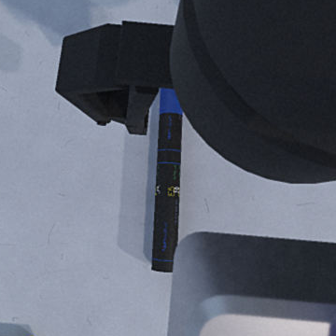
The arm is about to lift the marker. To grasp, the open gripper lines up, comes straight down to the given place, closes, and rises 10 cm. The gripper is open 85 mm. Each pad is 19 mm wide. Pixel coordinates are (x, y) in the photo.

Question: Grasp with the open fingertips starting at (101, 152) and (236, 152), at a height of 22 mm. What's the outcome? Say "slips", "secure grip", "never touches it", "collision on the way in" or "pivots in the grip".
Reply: never touches it
